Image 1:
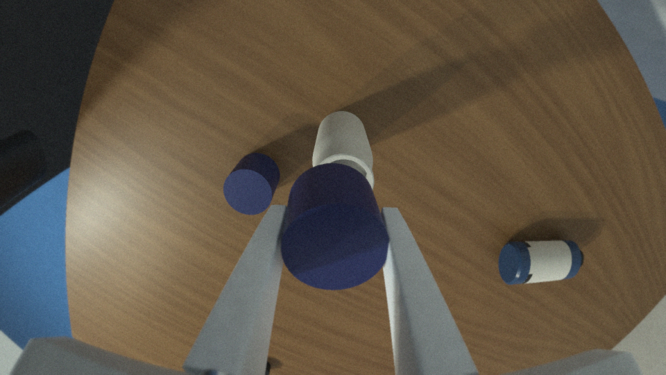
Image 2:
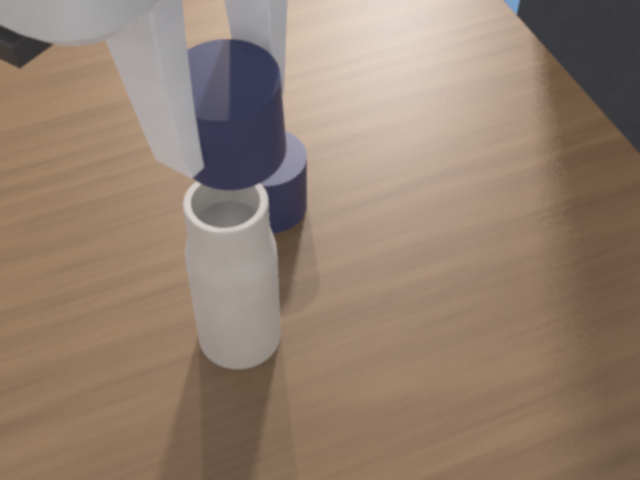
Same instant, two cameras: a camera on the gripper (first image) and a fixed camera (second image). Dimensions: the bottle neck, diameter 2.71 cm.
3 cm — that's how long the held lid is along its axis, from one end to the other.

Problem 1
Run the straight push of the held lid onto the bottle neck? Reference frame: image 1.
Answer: No. Swing the held lid's tail end 4° left, pivoting on its leading end. Shift the held lid 4.9 mm right and 1.1 mm farther from the camera. Then guide it straight on.
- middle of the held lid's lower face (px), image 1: (331, 202)
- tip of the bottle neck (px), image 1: (343, 183)
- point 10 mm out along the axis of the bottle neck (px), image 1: (343, 193)
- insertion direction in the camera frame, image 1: [0.02, -0.44, 0.90]
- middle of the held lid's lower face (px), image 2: (233, 149)
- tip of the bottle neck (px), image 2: (225, 201)
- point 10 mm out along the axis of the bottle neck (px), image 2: (223, 179)
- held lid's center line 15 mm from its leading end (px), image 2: (228, 115)
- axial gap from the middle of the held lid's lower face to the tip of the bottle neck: 19.7 mm
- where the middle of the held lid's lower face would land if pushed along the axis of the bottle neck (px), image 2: (237, 193)
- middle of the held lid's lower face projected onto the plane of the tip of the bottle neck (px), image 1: (332, 180)
